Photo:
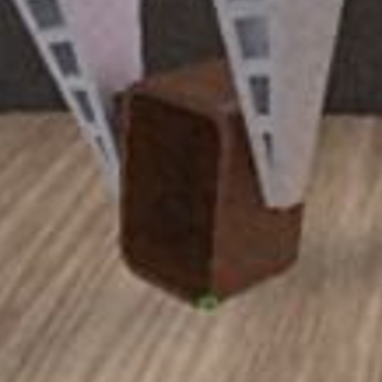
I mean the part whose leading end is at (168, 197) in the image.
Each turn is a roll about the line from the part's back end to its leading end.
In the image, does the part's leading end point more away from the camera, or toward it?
Toward
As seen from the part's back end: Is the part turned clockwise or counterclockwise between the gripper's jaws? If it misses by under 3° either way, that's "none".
Counterclockwise
